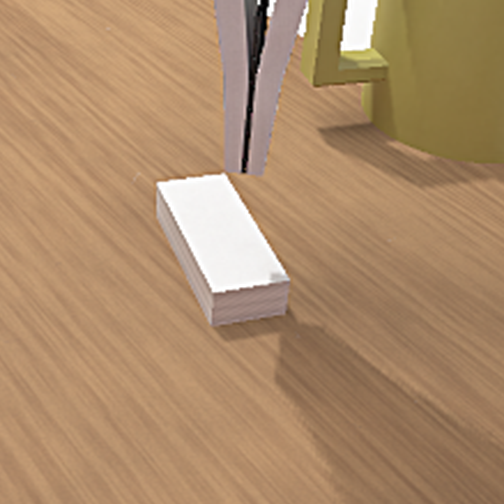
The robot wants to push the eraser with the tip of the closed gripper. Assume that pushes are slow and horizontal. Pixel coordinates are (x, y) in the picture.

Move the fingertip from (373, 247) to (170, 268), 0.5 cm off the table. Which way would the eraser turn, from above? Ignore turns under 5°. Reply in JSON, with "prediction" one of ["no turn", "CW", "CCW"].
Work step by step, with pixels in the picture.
In the picture, it goes mostly left.
The center of mass is at (218, 245).
The push's line passes below the center of mass.
Pushing left, below the center of mass, turns it clockwise.
Answer: {"prediction": "CW"}
